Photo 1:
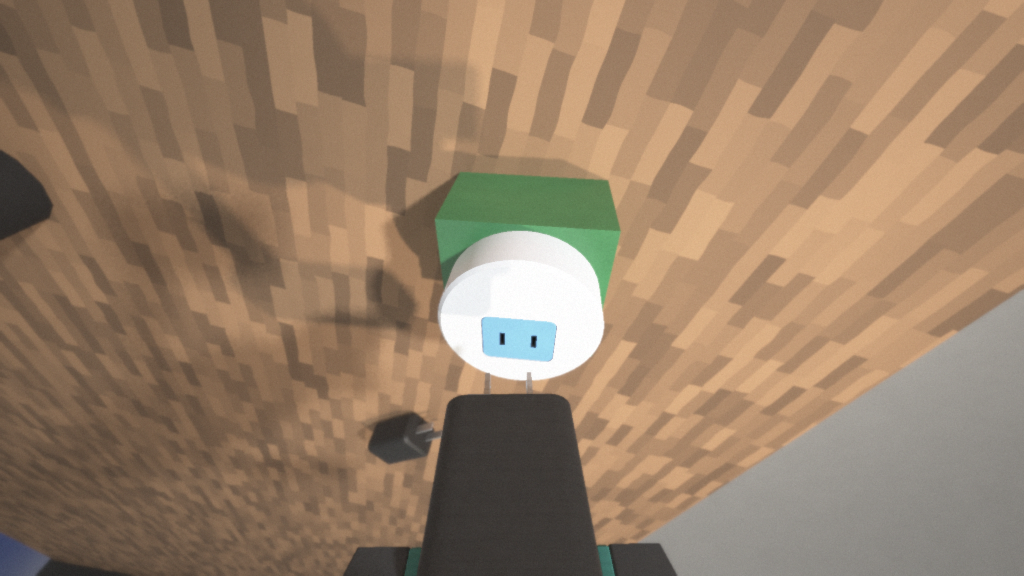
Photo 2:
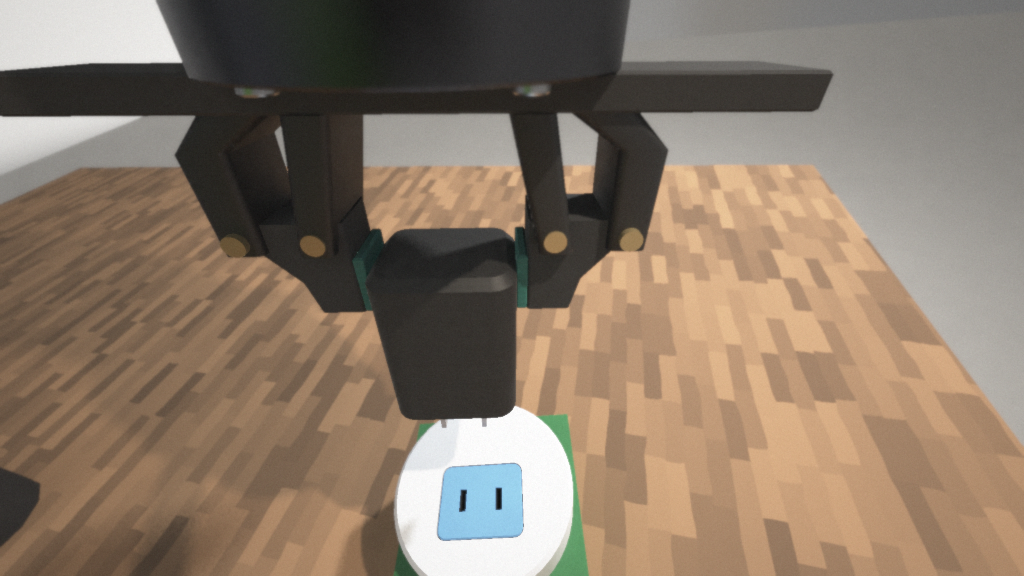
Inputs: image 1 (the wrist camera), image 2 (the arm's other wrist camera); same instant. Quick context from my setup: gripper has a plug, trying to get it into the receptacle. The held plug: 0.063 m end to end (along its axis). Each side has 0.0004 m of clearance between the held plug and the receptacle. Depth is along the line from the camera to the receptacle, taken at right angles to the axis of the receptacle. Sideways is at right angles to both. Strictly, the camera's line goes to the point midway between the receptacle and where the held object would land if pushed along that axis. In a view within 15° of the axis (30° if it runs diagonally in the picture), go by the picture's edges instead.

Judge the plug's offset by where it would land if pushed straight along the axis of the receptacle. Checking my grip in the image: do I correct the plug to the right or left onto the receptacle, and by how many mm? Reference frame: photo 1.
Right, 1.6 mm

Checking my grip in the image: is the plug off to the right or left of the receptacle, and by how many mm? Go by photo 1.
Left, 1.6 mm

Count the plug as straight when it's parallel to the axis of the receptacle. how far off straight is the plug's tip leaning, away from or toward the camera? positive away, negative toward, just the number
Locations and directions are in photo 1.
+9°

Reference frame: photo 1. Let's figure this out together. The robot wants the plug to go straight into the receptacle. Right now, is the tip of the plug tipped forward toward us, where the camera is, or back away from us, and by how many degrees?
Back away from us, 9 degrees.

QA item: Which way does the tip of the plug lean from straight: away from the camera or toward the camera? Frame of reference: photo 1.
The tip leans 9° away from the camera.

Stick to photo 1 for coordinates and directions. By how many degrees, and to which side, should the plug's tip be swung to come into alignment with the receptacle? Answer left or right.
6 degrees, right

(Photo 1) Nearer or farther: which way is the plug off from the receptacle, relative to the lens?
Nearer
